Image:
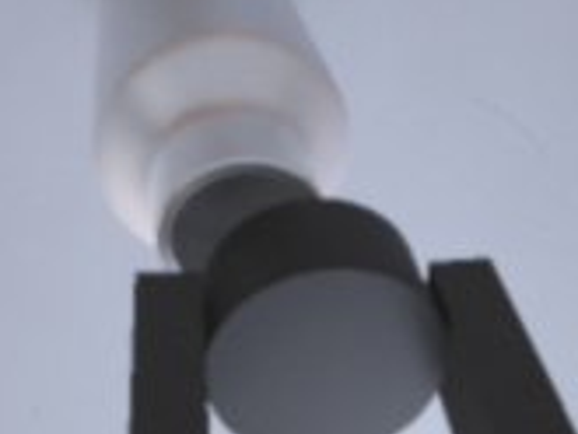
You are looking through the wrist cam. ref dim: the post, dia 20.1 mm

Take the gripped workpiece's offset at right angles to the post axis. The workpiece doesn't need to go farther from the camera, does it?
No, it doesn't.
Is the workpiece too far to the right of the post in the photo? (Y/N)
Y
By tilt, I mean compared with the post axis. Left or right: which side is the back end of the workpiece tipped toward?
Left
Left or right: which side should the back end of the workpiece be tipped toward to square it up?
Right
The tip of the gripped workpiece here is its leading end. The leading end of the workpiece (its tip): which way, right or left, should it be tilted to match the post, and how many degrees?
Left, 3°
